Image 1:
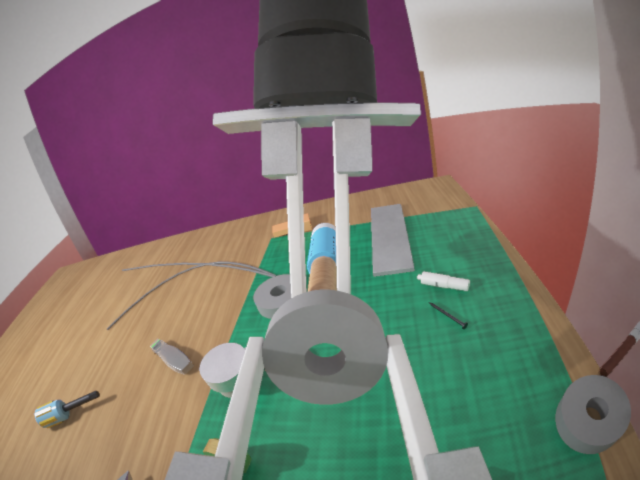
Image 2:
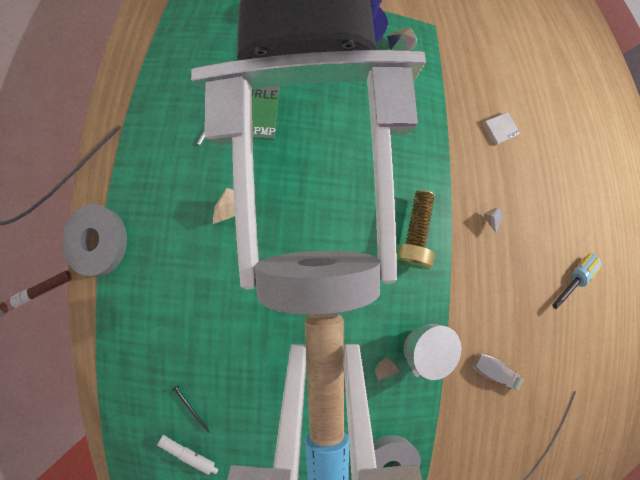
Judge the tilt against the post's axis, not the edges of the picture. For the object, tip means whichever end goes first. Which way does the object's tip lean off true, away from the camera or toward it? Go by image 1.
Away
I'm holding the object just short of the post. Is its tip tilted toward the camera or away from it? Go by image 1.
Away from the camera.
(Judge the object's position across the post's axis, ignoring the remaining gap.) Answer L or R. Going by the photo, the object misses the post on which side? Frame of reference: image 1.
R
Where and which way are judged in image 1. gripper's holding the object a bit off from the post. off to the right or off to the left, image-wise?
to the right
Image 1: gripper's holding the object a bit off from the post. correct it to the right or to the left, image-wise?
to the left
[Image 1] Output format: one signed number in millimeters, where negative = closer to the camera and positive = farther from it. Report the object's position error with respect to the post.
2
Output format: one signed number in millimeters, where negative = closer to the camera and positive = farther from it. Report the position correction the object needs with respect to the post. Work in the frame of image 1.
-2
